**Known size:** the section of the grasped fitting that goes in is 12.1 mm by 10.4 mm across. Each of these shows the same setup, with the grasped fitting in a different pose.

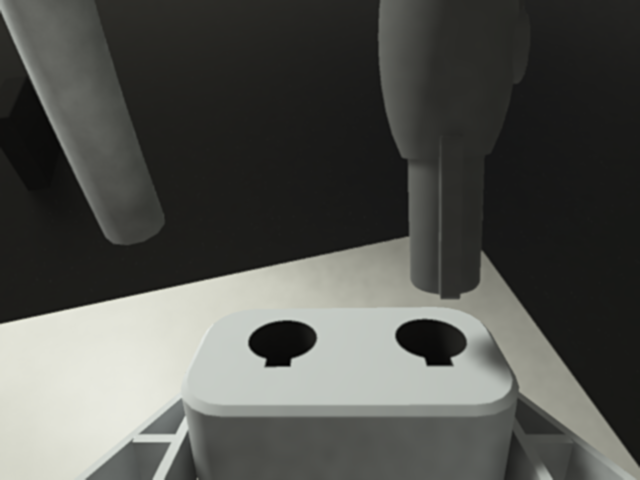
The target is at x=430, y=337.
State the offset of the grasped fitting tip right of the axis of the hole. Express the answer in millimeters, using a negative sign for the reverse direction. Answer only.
1.5
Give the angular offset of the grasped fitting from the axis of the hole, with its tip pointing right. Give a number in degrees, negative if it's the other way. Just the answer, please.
4
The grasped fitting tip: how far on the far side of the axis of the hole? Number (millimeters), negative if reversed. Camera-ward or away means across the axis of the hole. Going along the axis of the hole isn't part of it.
-1.5
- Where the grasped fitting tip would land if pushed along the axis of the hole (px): x=439, y=343

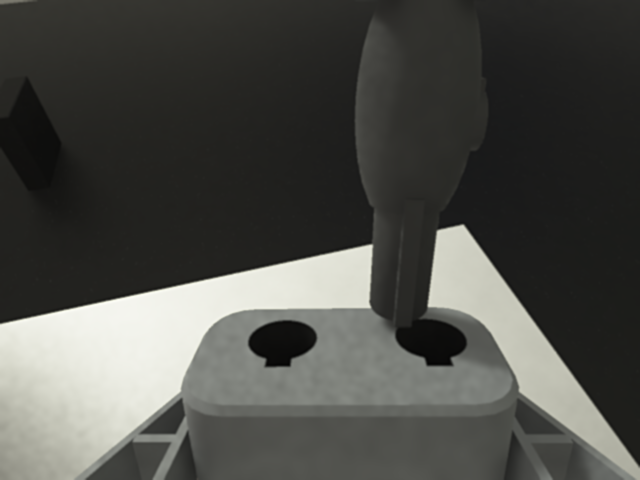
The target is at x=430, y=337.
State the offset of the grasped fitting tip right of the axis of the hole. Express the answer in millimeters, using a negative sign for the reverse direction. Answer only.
-5.8
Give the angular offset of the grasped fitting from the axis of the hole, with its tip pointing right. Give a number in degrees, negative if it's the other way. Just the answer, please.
-3
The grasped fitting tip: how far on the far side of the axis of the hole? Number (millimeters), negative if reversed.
5.2
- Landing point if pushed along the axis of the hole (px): x=397, y=318

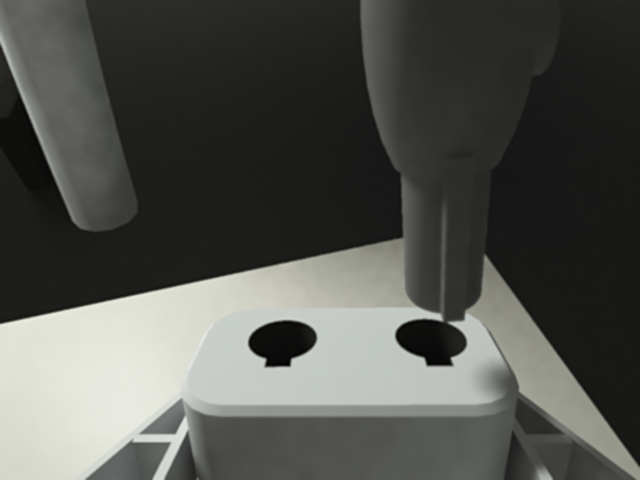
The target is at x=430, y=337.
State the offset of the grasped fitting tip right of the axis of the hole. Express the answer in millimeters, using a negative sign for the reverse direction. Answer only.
1.2
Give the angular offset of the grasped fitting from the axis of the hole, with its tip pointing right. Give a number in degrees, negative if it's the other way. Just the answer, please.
3
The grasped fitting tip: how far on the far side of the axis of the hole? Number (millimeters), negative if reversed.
-7.4
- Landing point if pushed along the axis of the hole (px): x=436, y=365

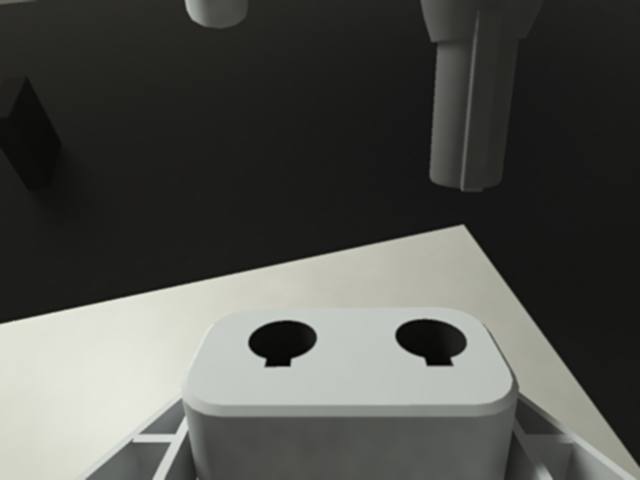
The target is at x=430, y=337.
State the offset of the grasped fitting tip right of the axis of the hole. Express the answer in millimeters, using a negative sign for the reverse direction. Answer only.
3.2
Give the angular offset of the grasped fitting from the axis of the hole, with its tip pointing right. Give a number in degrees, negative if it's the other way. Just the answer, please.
0
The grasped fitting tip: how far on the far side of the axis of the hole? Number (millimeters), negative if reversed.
4.3
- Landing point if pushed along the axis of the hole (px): x=451, y=326

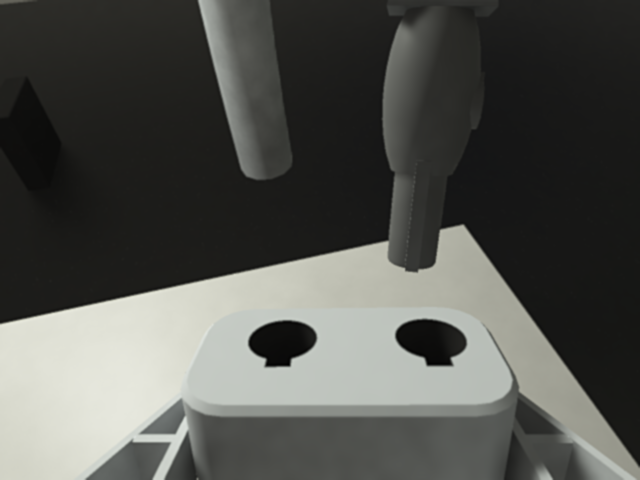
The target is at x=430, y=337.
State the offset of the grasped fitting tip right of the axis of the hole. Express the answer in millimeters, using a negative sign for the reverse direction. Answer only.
-4.4
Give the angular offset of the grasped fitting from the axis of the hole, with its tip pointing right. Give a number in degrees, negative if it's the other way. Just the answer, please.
-3
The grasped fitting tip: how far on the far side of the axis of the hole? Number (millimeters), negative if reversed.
24.0
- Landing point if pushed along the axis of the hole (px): x=410, y=273

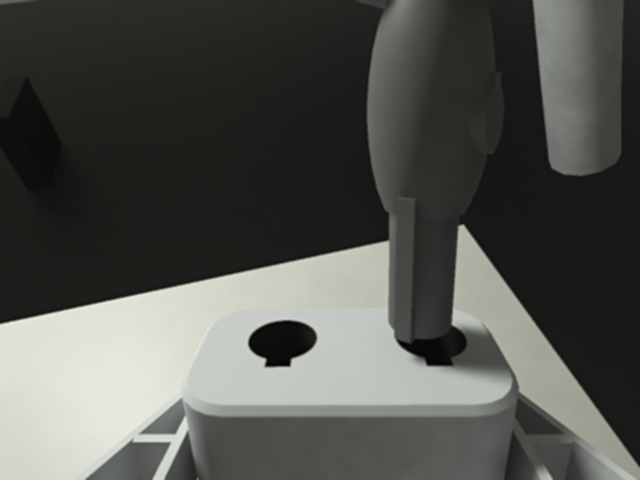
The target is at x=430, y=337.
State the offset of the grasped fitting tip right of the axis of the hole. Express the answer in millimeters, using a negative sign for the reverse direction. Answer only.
-2.0
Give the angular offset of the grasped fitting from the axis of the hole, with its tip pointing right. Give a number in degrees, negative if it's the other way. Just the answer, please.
1
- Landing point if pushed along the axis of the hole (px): x=418, y=337

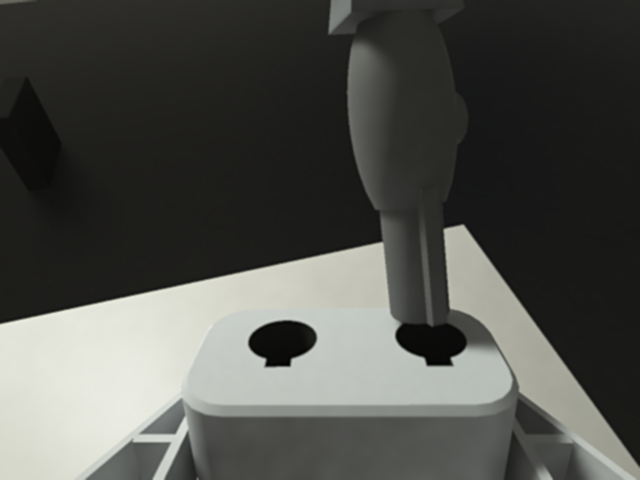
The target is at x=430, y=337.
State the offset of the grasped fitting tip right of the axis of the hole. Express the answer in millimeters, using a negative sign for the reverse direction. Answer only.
-2.1
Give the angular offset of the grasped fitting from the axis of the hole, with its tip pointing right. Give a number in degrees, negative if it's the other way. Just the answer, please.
8
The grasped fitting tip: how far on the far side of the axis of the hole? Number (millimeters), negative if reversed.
4.8
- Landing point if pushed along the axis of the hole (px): x=419, y=321

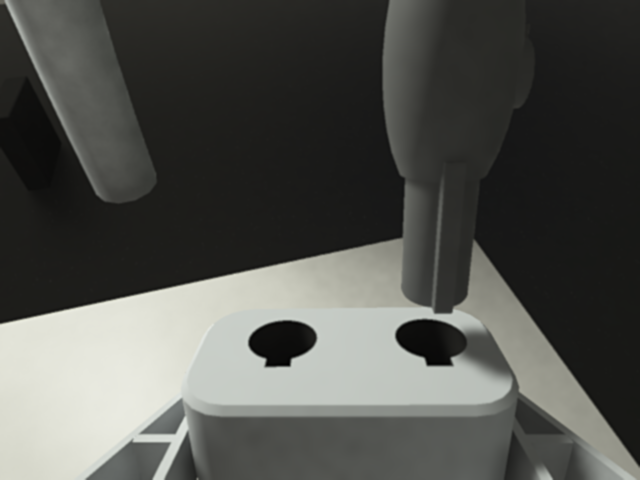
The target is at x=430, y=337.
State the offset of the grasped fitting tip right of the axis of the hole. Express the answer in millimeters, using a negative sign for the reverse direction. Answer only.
0.0
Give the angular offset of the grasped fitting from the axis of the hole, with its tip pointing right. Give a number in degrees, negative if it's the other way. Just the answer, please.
0
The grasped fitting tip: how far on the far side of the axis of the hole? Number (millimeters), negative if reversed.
0.0
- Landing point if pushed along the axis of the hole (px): x=430, y=337
